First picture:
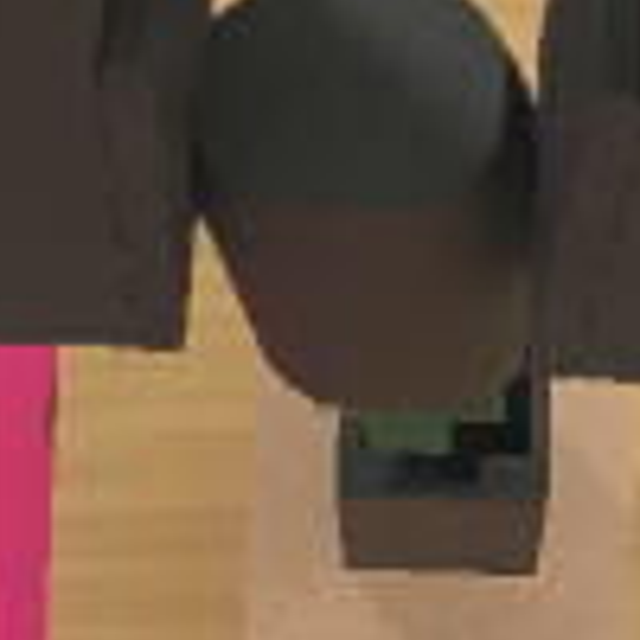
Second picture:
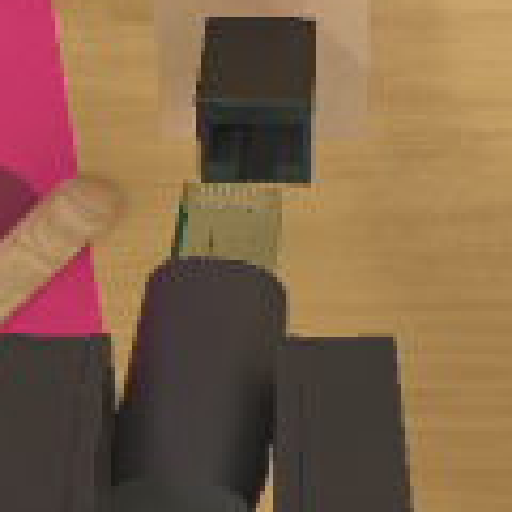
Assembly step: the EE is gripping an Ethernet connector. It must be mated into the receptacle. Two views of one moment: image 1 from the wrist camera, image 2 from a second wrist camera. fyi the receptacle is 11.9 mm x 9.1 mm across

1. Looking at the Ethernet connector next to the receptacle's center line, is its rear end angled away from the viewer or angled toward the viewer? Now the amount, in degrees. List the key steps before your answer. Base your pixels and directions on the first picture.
If it were straight, the Ethernet connector would be seen about 22° from end-on
It's seen about 18° from end-on
Its rear end leans 22 - 18 = 4° toward the viewer, so its tip points away from the viewer
So: toward, 4 degrees
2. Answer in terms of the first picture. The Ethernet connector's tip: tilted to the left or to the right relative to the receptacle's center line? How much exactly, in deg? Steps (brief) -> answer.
Tip at (414, 372)
30 mm back along its center line: (374, 198)
If it were straight, that would be at (411, 163)
The difference has a component of 36.3 px to the left
At about 19.95 px/mm, that's 36.3 / 19.95 = 1.8 mm
Its rear end leans asin(1.8 / 30) = 3° that way, so its tip points to the right
So: right, 3 degrees
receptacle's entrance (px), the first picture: (444, 405)
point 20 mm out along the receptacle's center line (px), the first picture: (447, 290)
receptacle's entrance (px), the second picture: (254, 144)
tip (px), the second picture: (233, 203)
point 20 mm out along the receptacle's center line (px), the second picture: (244, 256)
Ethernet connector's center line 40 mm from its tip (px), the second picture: (186, 481)
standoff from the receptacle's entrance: 9.5 mm
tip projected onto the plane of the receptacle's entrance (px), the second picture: (238, 152)
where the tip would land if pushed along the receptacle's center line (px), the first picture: (414, 422)
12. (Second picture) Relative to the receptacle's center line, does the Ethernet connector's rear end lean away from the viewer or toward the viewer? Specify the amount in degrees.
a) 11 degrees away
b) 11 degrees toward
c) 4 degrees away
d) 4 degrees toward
c
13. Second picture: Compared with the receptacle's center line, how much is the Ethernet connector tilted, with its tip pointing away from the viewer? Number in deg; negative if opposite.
-4
